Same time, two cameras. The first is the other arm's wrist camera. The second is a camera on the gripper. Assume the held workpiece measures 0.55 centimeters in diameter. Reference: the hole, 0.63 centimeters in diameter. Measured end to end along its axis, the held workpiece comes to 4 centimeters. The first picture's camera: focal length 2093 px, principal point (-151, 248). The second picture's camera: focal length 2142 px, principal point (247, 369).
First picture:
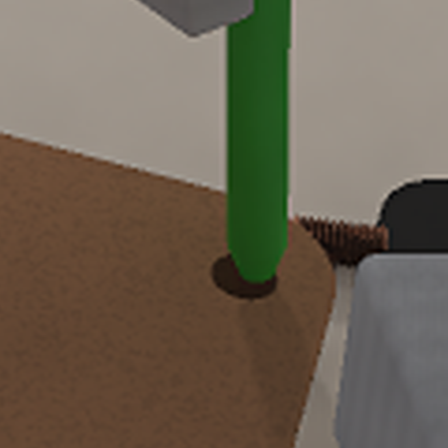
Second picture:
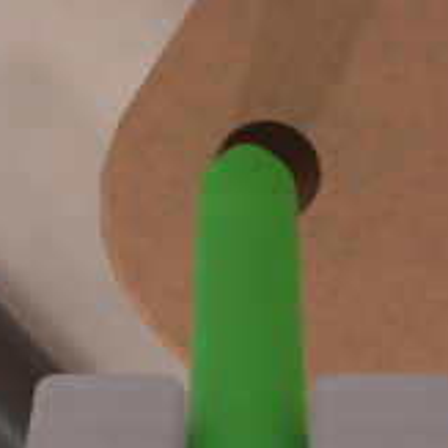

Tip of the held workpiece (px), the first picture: (257, 271)
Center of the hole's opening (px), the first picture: (244, 276)
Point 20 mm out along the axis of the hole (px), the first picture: (284, 106)
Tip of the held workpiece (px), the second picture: (247, 169)
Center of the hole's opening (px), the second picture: (266, 173)
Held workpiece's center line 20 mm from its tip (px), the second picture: (247, 337)
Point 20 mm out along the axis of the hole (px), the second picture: (232, 278)
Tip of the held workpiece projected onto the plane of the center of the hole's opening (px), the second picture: (247, 167)
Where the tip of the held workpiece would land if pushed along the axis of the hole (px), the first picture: (256, 275)
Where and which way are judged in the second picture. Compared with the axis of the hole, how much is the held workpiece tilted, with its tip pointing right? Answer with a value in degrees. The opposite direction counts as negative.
-8
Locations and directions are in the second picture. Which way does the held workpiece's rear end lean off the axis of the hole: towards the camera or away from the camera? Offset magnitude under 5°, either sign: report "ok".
Away
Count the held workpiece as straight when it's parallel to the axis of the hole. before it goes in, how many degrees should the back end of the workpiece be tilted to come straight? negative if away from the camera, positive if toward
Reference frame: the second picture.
+8°
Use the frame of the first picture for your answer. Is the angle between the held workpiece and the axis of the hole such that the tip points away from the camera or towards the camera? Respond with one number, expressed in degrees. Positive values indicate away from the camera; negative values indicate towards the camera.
-3
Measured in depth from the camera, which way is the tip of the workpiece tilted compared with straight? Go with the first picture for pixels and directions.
Toward the camera
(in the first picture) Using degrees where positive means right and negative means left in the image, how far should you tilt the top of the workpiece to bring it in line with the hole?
11°
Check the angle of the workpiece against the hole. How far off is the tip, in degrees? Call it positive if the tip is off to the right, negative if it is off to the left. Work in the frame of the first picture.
+11°
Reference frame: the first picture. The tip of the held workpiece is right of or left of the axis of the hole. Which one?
Right
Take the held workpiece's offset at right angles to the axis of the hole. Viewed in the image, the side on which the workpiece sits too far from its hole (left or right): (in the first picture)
Right
